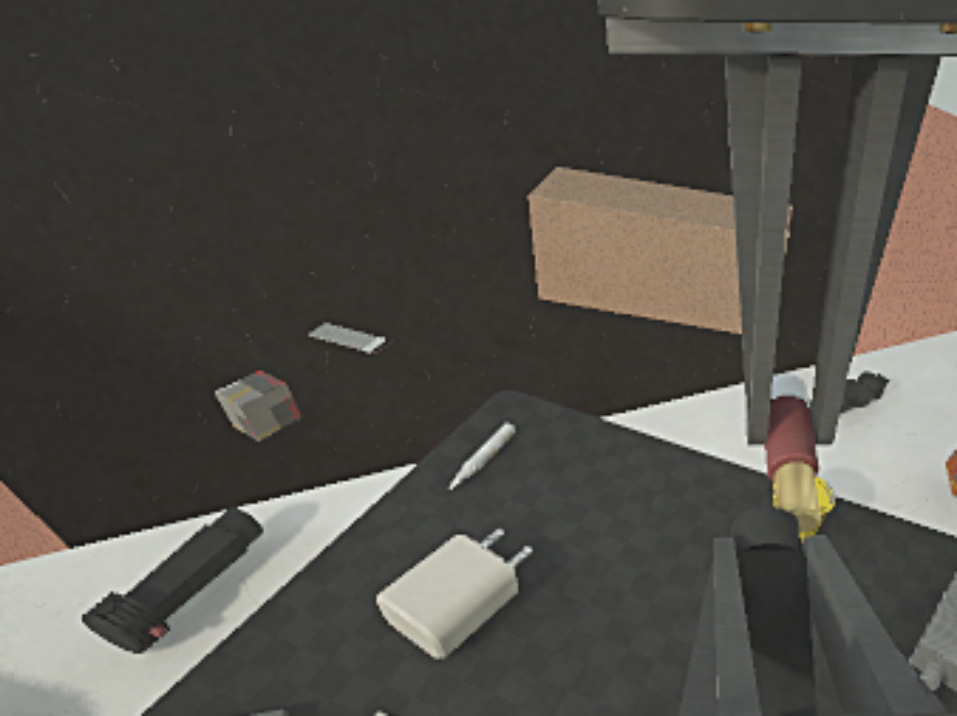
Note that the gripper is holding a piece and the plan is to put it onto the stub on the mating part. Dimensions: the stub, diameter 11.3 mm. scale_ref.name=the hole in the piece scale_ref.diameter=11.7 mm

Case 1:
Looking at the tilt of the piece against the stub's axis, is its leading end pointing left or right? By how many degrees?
right, 1°
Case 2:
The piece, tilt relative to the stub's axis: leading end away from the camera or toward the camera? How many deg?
toward, 1°
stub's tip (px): (800, 523)
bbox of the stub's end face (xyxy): [784, 514, 816, 533]
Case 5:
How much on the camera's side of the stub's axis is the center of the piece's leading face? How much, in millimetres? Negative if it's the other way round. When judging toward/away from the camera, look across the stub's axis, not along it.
4
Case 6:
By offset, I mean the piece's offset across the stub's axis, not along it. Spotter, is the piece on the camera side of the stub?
Yes
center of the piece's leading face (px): (765, 525)
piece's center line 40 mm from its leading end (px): (775, 670)
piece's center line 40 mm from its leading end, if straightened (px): (778, 668)
